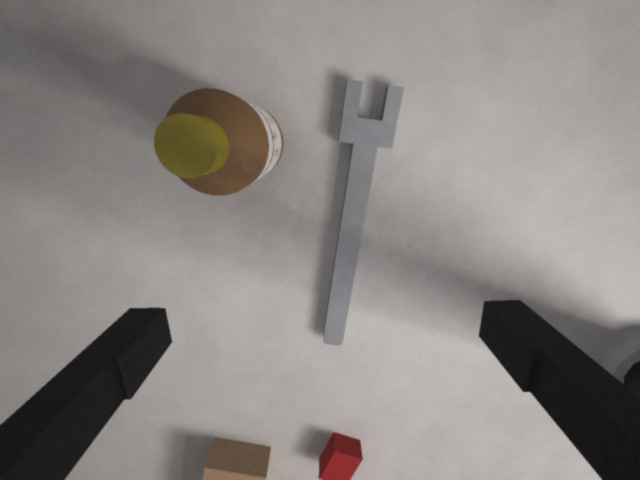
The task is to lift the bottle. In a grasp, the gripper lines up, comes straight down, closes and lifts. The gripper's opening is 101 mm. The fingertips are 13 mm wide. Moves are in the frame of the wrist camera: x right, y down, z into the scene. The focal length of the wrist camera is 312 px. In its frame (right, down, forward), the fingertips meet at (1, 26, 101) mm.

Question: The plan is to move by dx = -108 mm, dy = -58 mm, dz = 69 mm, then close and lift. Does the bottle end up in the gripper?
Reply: No
